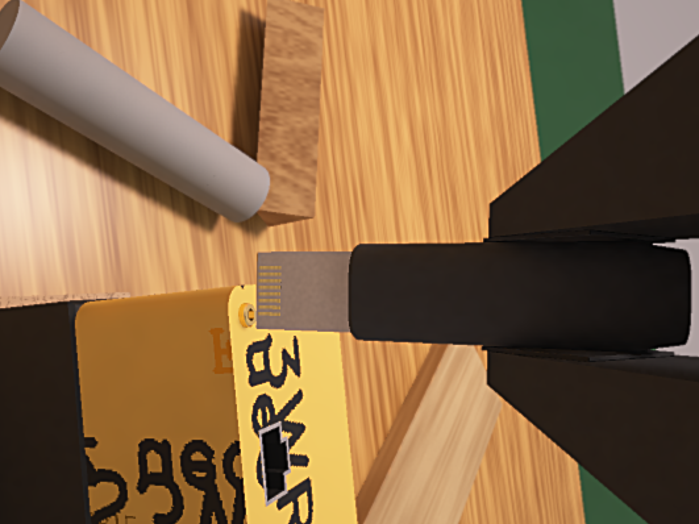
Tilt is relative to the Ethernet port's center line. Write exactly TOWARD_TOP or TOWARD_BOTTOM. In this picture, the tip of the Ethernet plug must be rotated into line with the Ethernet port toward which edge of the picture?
TOWARD_BOTTOM
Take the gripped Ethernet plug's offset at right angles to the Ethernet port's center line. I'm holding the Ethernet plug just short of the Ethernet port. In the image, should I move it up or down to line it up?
down
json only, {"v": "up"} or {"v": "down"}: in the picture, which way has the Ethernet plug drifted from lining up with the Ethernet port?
{"v": "up"}
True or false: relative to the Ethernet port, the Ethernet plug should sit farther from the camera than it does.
True
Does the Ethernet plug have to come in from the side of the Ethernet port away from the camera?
No
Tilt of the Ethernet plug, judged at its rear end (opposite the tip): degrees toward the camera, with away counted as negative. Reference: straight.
-8°
